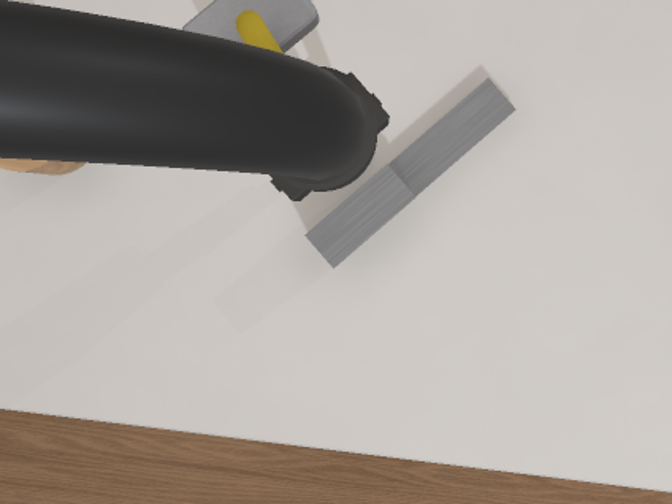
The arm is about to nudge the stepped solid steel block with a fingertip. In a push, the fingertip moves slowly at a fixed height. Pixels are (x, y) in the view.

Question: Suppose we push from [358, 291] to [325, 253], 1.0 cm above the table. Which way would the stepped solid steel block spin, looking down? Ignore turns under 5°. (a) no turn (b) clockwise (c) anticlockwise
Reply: b
